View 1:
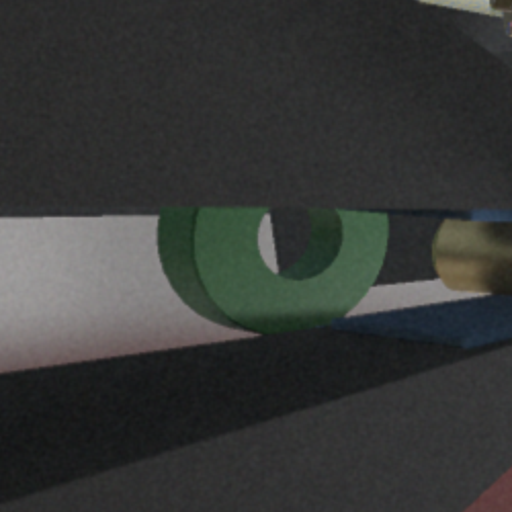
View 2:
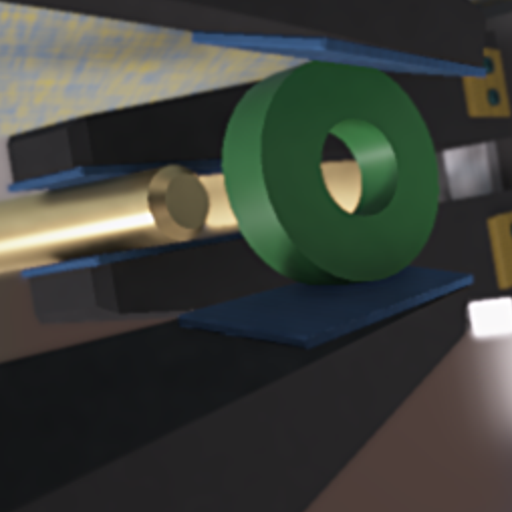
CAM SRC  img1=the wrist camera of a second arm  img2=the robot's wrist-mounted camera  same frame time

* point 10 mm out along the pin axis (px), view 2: (250, 189)
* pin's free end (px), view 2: (188, 201)
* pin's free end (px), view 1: (449, 249)
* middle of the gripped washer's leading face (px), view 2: (324, 176)
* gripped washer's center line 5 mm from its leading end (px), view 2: (352, 169)
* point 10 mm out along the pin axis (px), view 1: (377, 243)
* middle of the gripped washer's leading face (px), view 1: (303, 236)
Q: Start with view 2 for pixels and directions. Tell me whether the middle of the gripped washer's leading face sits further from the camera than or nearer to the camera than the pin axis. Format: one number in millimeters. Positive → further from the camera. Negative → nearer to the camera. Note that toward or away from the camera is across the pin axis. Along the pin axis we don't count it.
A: -4.1
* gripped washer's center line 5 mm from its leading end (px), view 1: (277, 232)
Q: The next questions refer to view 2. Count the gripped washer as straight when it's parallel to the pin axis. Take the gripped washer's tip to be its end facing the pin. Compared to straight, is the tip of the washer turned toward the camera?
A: No
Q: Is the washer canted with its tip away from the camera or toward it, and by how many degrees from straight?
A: Tip away from the camera, 14°
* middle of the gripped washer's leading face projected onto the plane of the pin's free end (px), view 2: (164, 206)
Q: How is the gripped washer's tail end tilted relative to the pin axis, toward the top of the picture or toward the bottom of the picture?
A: up
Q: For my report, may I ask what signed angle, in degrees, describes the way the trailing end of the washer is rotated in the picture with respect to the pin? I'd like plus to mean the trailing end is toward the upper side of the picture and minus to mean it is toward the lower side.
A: +2°
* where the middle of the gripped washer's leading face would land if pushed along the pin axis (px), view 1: (467, 249)
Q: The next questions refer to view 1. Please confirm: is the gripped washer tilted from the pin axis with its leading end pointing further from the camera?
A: no
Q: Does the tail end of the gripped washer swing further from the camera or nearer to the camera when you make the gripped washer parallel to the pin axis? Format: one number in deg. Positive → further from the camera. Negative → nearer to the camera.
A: -13
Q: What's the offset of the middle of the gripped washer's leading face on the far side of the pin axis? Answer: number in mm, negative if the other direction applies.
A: 4.1
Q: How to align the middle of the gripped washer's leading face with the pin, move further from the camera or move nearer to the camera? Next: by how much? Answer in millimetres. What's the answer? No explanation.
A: nearer, 4.1 mm
